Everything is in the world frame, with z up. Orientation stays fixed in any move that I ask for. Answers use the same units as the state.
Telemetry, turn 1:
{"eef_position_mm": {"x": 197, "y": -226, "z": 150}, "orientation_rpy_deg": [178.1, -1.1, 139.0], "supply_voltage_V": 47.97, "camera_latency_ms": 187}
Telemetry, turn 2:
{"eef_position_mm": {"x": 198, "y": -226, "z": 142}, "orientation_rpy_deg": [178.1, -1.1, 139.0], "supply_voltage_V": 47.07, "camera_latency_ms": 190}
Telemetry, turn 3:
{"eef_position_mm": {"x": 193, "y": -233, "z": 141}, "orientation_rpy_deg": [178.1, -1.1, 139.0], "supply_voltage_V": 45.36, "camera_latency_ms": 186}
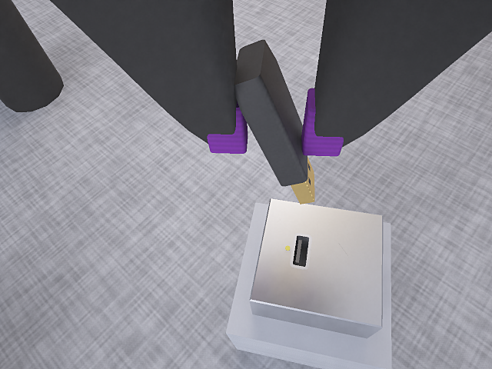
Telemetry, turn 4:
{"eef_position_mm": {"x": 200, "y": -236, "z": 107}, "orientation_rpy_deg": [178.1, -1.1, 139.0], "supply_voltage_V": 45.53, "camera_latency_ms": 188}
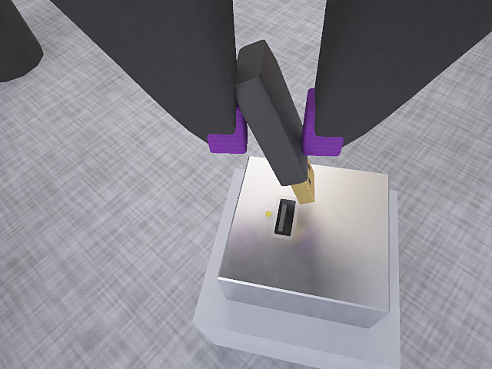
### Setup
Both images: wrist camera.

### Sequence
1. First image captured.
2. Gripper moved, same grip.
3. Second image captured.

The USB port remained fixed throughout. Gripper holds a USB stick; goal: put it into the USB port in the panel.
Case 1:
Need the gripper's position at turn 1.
{"x": 197, "y": -226, "z": 150}

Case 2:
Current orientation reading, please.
[178.1, -1.1, 139.0]
